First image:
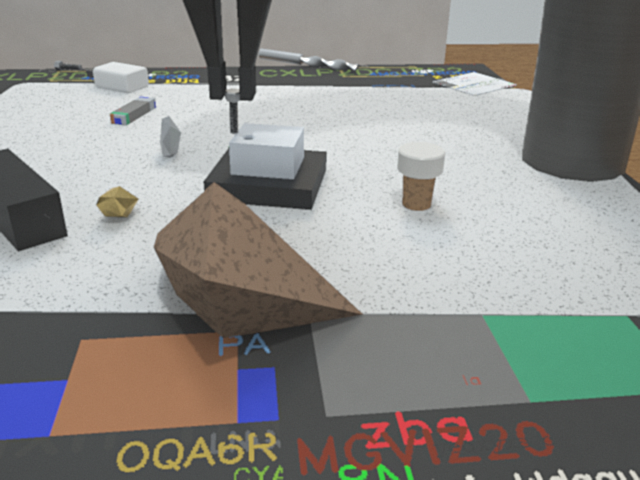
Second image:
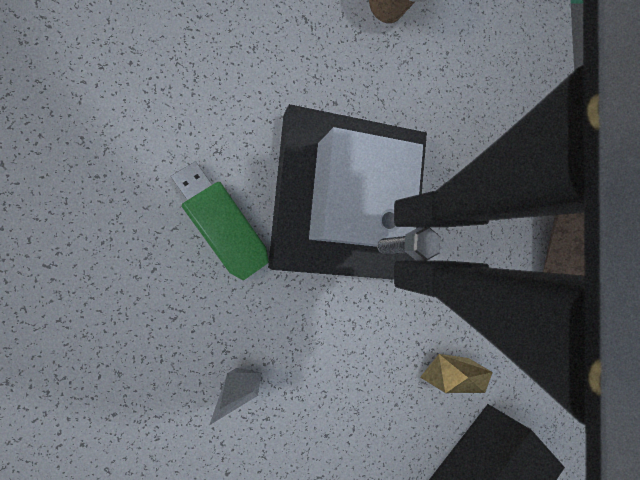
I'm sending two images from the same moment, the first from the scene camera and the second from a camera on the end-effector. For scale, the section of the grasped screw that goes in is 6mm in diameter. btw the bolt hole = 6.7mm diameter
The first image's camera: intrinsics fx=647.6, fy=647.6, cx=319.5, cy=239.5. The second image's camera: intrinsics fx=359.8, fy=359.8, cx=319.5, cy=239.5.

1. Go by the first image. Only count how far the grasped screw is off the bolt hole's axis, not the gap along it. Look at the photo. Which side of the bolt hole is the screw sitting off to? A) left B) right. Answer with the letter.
A

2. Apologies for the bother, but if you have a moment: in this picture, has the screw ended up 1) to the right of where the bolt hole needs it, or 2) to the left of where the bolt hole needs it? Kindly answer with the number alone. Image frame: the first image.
2

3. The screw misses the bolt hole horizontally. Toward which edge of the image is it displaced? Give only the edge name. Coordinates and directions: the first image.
left

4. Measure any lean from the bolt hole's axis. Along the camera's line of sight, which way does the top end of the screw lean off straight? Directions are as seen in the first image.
Toward the camera

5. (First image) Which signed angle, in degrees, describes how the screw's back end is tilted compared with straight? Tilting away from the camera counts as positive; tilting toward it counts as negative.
-3°

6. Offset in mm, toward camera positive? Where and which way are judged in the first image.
-5.6 mm

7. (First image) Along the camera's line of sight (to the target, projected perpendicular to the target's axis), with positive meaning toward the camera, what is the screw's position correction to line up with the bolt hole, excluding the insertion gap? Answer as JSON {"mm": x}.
{"mm": 5.6}

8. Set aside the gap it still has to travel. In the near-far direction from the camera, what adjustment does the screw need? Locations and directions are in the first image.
Move it nearer the camera.
